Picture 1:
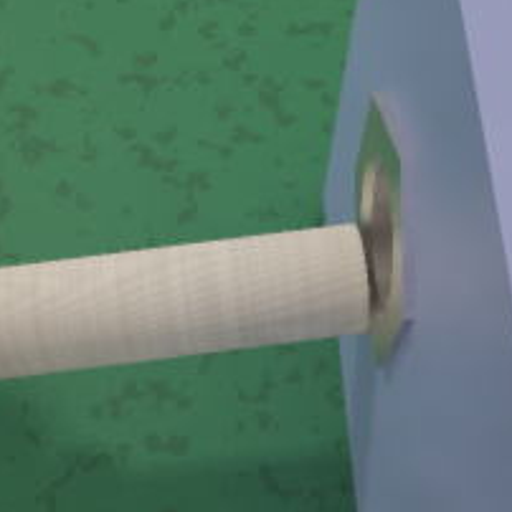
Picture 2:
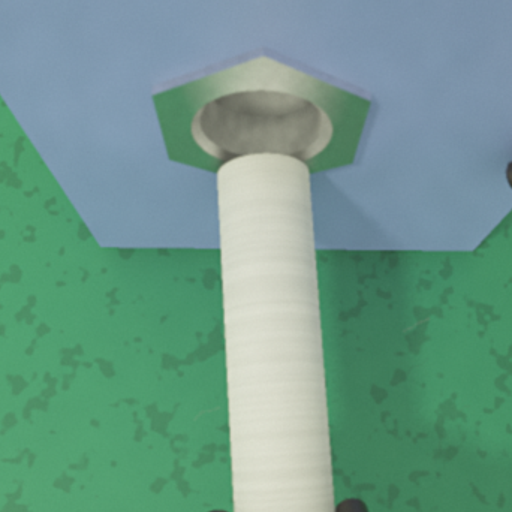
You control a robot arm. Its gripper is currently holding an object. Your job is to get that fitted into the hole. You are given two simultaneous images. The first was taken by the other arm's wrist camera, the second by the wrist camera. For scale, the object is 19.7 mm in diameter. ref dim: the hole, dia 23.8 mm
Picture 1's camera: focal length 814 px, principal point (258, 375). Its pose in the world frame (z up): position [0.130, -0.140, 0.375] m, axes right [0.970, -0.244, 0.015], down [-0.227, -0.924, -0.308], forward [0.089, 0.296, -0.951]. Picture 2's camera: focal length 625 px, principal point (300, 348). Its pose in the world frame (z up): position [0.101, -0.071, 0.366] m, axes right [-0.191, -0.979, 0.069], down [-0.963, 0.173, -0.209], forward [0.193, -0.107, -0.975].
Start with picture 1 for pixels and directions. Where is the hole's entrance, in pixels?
(375, 236)
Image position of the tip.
(358, 278)
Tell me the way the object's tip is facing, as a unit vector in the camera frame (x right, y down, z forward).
[0.99, -0.13, 0.02]
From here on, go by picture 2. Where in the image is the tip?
(263, 175)
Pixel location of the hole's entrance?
(262, 132)
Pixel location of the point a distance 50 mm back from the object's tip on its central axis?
(278, 406)
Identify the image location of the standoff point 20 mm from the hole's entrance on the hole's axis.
(262, 230)
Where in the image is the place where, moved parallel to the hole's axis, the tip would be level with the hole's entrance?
(263, 172)
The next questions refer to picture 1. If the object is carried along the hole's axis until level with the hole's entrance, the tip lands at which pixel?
(362, 278)
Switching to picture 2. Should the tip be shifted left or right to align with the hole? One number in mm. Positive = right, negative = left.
-0.2
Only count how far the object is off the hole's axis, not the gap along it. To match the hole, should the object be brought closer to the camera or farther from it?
Closer
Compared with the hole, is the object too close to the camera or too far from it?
Too far
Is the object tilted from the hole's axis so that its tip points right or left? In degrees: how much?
left, 3°
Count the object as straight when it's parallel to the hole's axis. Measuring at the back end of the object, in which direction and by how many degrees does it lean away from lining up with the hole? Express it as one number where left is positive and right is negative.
-3°
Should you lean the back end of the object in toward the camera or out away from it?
toward
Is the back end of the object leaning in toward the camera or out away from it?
away
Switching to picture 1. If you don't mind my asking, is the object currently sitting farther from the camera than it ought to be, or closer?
farther
